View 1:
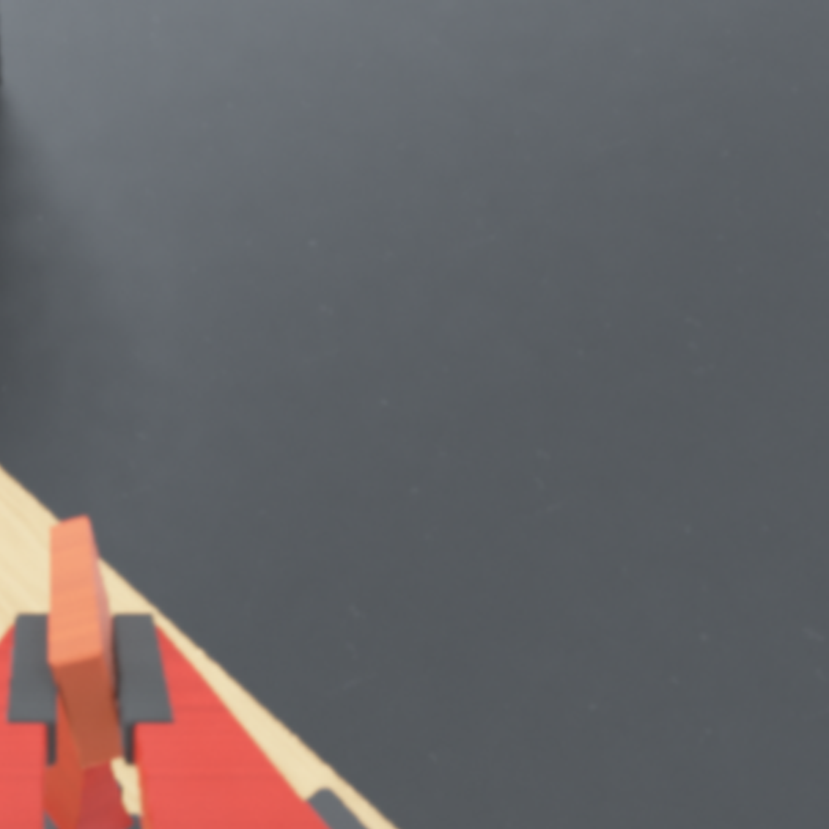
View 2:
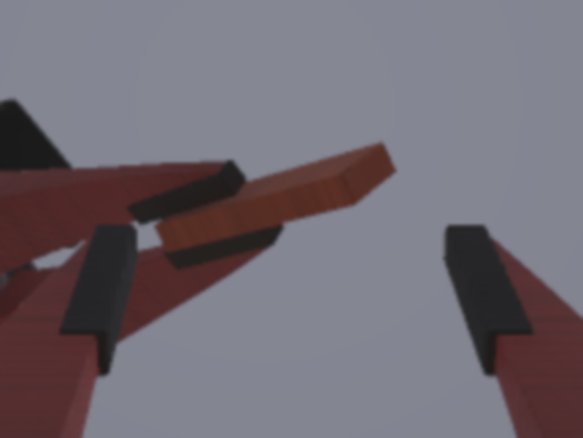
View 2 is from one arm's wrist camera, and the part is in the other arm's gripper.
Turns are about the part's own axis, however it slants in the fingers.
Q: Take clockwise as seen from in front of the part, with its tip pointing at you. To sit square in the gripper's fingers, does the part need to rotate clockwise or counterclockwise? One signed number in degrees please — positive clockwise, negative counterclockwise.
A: -15
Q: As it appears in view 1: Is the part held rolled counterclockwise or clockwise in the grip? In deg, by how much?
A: 15° counterclockwise
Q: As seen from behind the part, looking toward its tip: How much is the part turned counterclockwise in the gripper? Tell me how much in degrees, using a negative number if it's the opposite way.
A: +15
